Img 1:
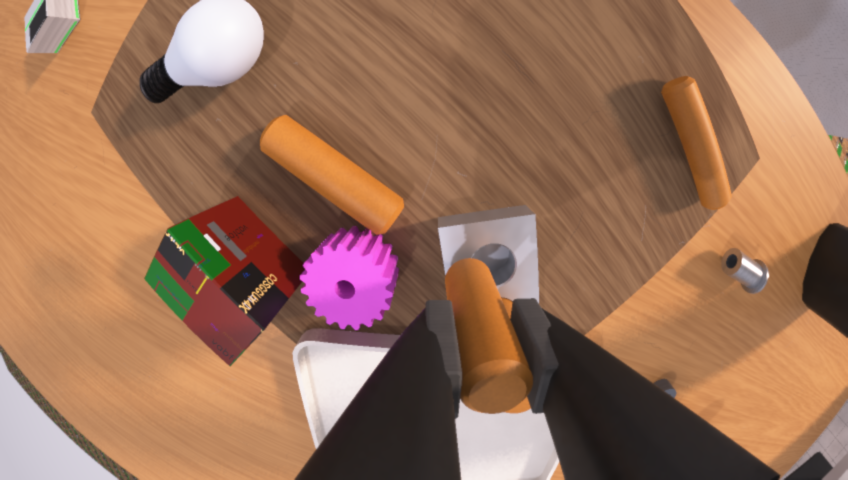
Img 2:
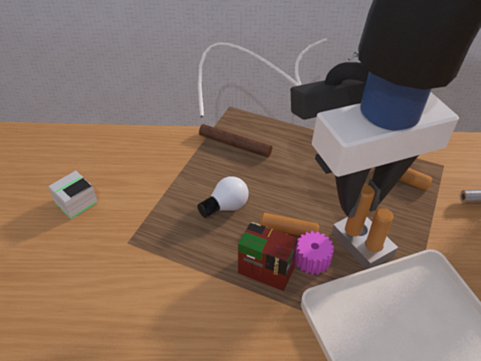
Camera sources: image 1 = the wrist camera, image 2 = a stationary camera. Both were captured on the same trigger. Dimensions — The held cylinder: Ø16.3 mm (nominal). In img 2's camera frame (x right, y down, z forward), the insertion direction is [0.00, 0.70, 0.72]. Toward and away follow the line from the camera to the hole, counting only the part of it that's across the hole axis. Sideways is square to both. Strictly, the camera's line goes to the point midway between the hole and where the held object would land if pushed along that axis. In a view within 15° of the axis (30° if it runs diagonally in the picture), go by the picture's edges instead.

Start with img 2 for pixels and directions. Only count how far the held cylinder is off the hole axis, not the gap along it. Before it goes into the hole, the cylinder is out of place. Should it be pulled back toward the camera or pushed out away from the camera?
Pushed out
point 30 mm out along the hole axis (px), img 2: (364, 208)
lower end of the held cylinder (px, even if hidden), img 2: (352, 231)
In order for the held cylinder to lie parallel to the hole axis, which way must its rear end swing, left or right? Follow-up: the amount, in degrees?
2° left
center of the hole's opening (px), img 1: (493, 266)
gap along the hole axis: 4.0 mm
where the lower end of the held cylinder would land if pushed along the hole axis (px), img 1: (466, 272)
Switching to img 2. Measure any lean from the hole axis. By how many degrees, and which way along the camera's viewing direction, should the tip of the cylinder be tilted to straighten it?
2° away from the camera
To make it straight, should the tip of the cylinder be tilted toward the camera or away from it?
The tip should be tilted 2° away from the camera.
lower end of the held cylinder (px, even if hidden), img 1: (467, 277)
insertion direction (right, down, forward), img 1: [0.04, -0.33, 0.94]
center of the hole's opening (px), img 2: (359, 228)
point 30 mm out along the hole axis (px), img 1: (507, 308)
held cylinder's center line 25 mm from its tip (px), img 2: (358, 214)
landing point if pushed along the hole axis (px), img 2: (351, 233)
